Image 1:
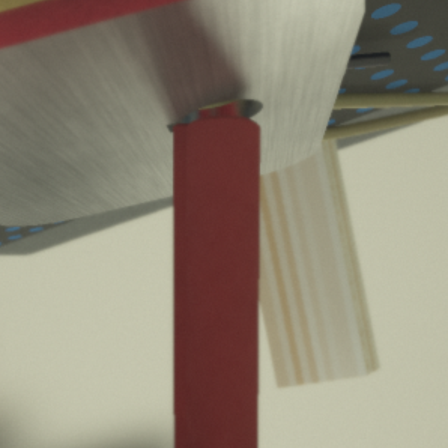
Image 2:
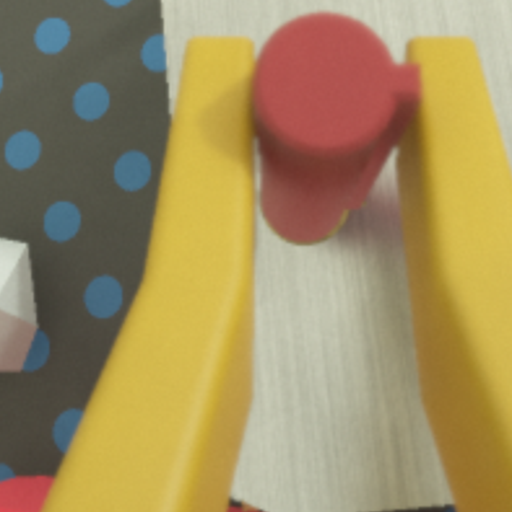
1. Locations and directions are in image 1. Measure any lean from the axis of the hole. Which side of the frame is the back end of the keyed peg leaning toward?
Left
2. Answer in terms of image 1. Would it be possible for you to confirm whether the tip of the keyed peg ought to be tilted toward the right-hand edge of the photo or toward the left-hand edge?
It ought to be tilted toward the left-hand edge.
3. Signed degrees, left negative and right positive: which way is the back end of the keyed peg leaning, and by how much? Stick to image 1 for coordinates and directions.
-12°
